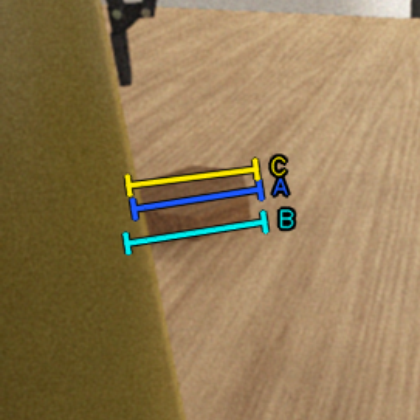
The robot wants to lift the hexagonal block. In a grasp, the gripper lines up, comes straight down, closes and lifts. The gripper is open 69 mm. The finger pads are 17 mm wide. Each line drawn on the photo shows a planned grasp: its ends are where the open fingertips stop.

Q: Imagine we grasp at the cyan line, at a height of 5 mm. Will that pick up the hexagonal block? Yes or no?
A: No
